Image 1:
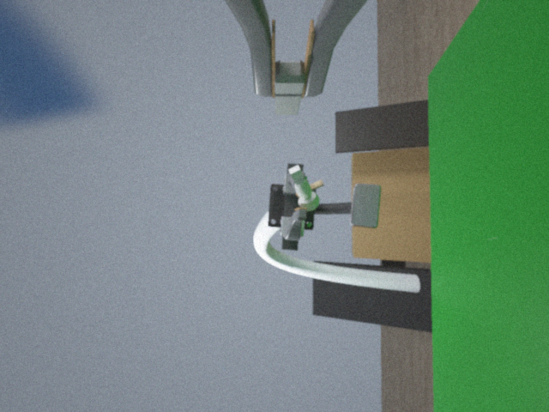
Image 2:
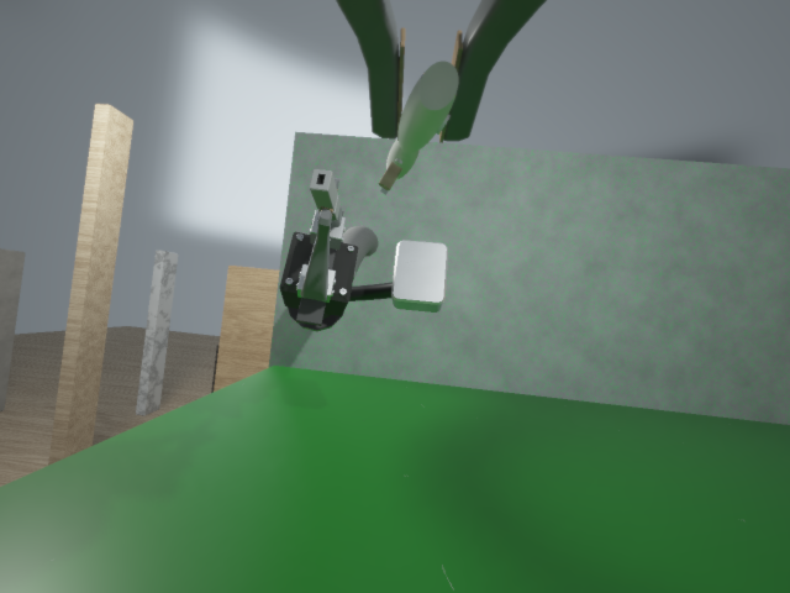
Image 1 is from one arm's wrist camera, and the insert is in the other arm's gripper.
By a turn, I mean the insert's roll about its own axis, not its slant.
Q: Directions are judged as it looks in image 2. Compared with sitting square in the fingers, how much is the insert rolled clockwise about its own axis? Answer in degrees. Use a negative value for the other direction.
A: 28.1
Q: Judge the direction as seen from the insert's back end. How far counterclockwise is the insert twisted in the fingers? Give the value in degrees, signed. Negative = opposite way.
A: -28.1
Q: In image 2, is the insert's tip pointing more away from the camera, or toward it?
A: away
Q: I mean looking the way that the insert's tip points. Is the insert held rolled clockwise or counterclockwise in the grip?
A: clockwise
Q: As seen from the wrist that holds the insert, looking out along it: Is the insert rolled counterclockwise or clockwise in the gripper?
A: clockwise
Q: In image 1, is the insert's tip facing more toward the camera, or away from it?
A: toward
